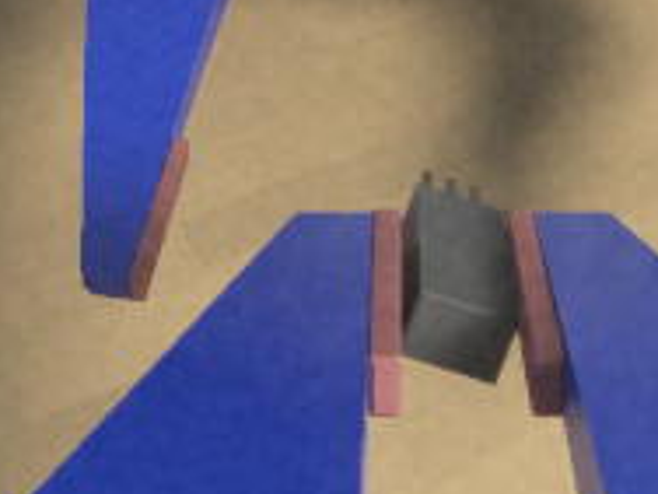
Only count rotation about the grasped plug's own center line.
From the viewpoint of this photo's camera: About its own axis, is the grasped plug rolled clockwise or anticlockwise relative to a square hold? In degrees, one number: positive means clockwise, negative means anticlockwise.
19
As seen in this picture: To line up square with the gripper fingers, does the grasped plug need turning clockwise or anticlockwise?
anticlockwise
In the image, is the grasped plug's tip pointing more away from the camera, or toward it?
away
